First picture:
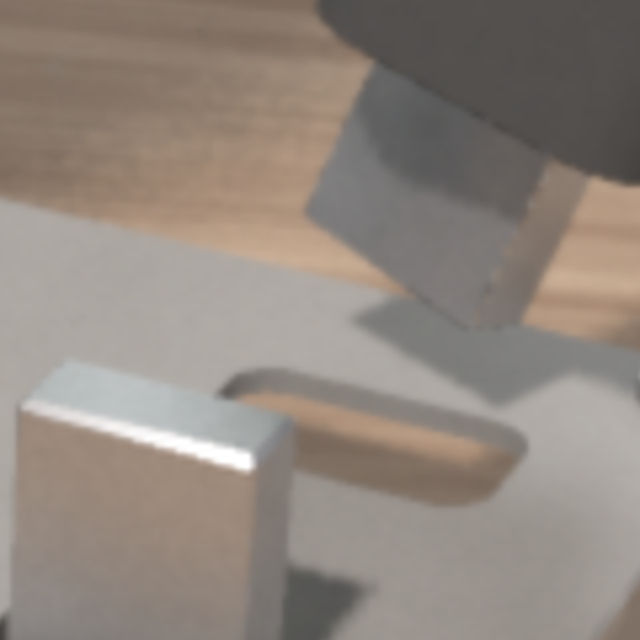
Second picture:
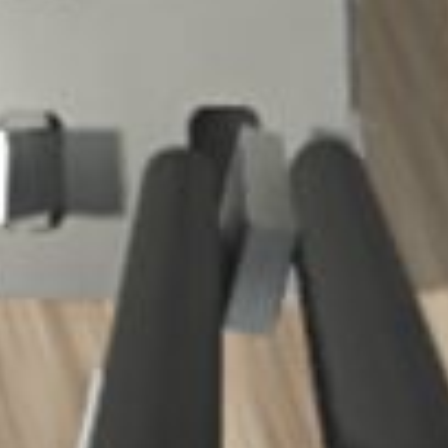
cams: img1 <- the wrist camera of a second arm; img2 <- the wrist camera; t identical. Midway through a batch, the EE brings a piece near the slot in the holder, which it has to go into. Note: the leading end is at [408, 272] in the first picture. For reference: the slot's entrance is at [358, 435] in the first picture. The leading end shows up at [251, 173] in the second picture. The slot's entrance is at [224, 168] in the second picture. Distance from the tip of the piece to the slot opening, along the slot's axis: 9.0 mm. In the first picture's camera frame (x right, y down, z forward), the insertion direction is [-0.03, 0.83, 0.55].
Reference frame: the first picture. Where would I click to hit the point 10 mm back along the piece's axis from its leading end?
[475, 134]

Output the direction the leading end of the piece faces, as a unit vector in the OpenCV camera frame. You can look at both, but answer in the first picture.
[-0.37, 0.80, 0.46]

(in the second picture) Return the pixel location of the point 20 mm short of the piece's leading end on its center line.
[255, 225]

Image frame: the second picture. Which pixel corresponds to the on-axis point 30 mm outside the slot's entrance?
[177, 181]

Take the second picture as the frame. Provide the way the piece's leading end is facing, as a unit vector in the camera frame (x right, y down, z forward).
[0.09, -0.21, 0.97]

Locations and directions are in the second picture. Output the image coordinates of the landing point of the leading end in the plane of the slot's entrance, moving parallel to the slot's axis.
[261, 170]

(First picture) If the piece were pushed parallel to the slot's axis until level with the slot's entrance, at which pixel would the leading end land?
[397, 397]

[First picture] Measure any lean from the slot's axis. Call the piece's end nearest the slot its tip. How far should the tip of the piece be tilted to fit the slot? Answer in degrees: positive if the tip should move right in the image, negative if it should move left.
+19°

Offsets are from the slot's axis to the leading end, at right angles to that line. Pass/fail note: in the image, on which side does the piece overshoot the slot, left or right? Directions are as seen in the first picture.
Right

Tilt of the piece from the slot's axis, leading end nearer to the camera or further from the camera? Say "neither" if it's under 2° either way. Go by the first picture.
nearer

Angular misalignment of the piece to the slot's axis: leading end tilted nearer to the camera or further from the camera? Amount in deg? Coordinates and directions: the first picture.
6° nearer

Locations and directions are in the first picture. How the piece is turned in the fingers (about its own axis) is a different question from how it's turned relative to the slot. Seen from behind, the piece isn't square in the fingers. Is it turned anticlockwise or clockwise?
clockwise

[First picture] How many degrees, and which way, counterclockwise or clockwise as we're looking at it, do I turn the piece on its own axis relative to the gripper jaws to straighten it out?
17 degrees counterclockwise

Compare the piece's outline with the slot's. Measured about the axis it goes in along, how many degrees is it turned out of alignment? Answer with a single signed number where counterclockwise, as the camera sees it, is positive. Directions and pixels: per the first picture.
-17 degrees

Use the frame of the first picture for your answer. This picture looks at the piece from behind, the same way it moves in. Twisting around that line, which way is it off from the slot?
Clockwise.

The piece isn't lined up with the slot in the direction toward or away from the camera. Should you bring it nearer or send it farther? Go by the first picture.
Nearer

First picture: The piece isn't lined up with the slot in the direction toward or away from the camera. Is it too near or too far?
Too far

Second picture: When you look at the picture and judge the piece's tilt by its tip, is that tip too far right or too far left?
The tip is too far left.

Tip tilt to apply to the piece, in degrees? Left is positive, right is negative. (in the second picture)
-12°

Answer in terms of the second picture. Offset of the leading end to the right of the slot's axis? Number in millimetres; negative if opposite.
+6.0

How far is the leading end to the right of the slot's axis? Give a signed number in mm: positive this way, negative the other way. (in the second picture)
+6.0
